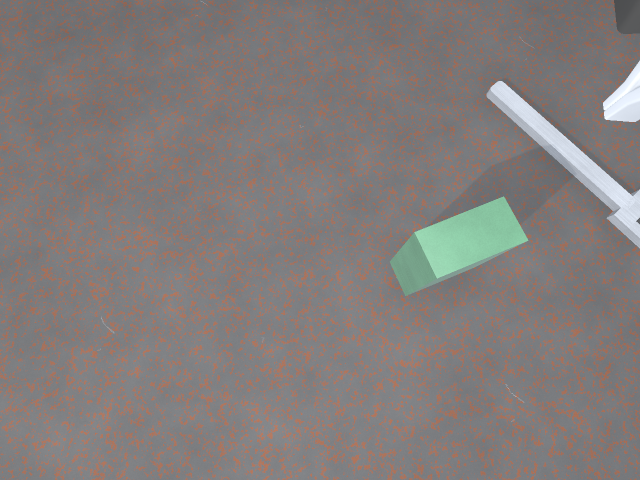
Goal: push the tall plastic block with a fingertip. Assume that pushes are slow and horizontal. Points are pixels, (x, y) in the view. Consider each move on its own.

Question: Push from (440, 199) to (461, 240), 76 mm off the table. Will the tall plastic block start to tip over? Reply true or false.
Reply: true

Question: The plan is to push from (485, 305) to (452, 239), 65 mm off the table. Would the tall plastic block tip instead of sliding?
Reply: Yes.

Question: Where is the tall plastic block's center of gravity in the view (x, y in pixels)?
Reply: (448, 252)
